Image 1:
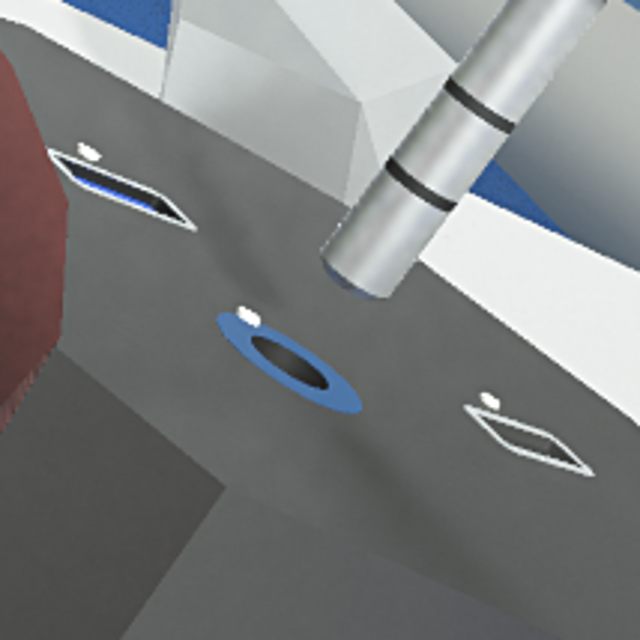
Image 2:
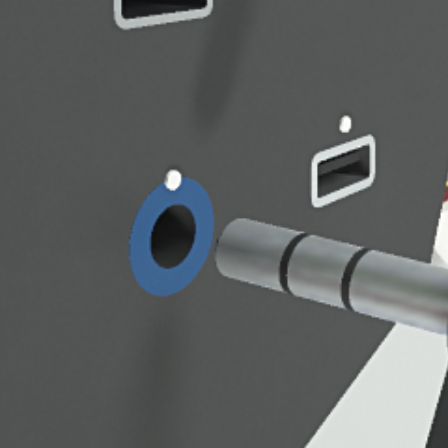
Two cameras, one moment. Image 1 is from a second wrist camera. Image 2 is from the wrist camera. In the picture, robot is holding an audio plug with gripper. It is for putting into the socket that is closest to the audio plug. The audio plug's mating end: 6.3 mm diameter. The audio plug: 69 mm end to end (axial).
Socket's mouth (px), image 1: (289, 363)
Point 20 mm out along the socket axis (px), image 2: (327, 266)
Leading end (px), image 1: (347, 283)
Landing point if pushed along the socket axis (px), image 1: (291, 363)
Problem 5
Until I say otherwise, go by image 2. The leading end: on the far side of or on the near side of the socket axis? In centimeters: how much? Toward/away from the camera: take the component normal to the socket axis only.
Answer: 0.02 cm to the far side
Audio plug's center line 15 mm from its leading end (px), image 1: (464, 125)
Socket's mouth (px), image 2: (173, 236)
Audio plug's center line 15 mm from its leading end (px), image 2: (346, 276)
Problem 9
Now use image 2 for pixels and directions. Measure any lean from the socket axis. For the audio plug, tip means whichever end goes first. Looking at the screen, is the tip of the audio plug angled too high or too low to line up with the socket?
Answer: Too high
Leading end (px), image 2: (228, 245)
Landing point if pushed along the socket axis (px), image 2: (174, 235)
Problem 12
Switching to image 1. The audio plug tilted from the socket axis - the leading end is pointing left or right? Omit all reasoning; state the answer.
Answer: Left
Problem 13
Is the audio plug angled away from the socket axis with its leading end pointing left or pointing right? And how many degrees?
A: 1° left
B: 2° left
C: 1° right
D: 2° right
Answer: B
